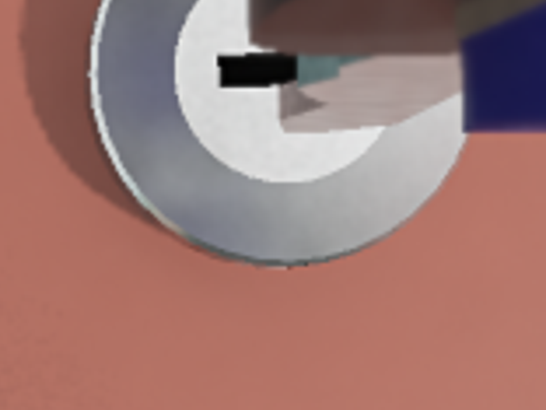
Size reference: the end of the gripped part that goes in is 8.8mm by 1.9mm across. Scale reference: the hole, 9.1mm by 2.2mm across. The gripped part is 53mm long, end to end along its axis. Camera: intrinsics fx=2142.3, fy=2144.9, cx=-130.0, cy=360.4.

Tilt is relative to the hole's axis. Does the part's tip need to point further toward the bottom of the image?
No
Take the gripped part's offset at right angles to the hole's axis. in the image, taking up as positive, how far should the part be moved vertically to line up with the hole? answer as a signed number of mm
+4.5 mm
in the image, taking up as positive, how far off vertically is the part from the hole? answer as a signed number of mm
-4.5 mm
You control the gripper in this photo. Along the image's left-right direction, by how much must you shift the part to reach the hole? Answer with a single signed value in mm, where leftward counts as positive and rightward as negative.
-2.1 mm
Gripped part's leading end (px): (306, 116)
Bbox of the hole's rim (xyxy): [217, 50, 357, 88]
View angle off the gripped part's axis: 13°
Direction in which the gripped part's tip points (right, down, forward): [0.01, 0.01, 1.00]
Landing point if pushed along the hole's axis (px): (255, 139)
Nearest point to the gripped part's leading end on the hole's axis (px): (343, 37)
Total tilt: 2°
